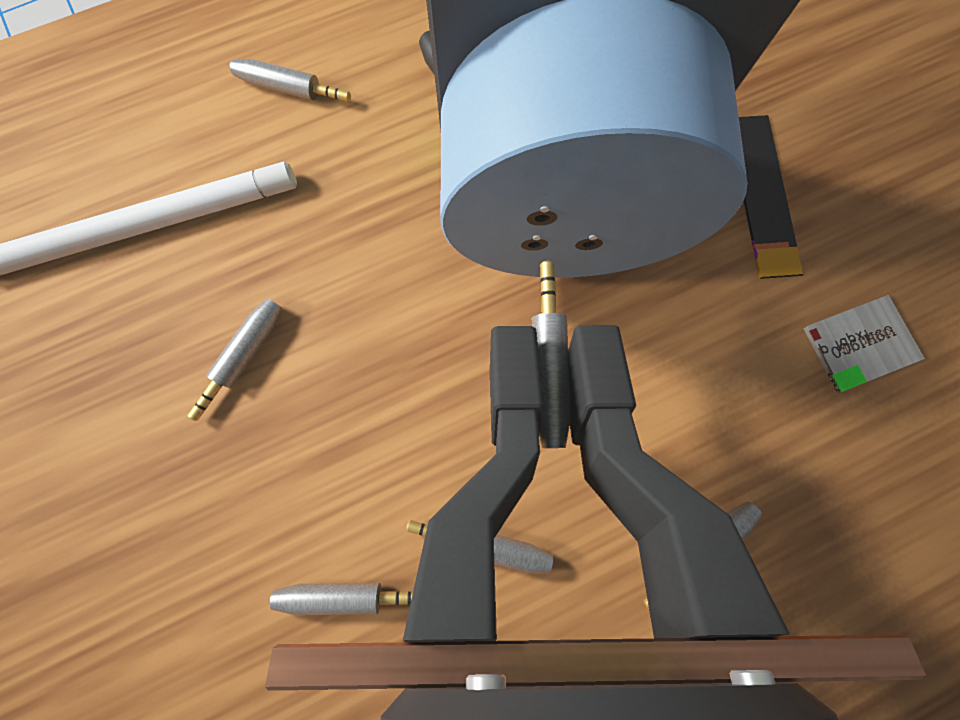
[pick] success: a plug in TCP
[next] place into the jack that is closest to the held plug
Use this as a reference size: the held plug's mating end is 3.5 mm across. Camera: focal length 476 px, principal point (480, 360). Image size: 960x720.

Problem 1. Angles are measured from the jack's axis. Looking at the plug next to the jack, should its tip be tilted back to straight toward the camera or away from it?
Its tip should be tilted back away from the camera.

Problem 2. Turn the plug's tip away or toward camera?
away

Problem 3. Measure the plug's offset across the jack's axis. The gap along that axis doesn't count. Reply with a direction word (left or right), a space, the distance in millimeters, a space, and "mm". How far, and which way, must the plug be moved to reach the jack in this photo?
left 0.8 mm

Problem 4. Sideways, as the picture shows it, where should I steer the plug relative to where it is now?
Further left

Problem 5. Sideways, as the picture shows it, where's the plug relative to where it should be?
Too far right

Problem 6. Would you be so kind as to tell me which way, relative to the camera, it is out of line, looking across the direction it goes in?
Away from the camera
